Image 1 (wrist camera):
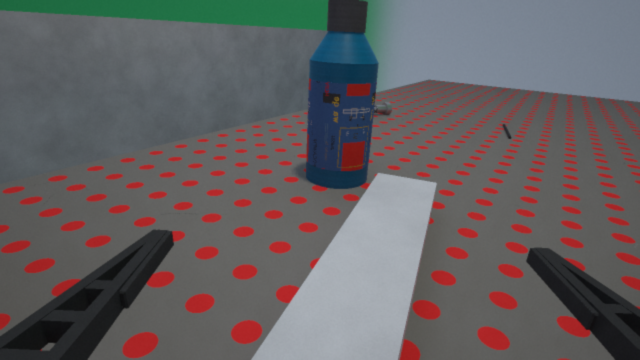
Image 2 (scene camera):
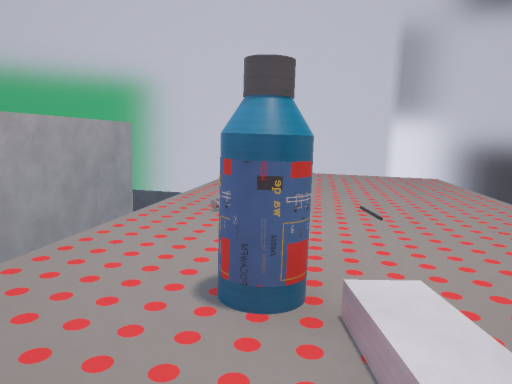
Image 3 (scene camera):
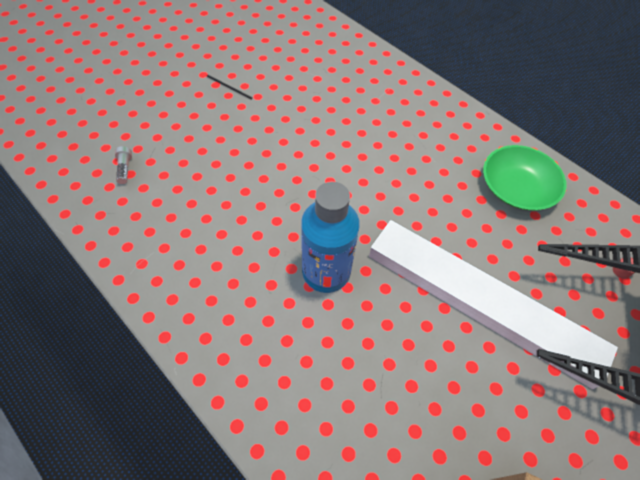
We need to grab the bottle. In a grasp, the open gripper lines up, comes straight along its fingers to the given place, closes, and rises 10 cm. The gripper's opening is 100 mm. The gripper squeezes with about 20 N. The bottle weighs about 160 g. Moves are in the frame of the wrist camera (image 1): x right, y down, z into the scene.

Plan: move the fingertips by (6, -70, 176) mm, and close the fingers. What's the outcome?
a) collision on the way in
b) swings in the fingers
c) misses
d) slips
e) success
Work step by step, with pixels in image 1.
Open fingertips: (274, 110) and (404, 116)
Their height above the table: 55 mm
Way in: clear.
The fingers overlap it by 20 mm from their tips.
Width at the pads: 48 mm
Once gripped, the pads press on it about 15° from head-on.
Weight: about 160 g
Center of mass: (340, 110)
The pads can hold that.
Answer: e

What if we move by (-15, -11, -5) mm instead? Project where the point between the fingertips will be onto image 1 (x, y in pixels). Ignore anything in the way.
(296, 208)

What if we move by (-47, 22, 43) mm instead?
(224, 282)

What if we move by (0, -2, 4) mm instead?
(349, 237)

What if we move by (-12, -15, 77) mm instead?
(313, 188)

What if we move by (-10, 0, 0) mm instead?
(315, 245)

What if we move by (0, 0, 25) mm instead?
(344, 232)

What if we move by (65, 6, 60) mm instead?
(484, 234)

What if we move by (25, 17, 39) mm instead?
(406, 271)
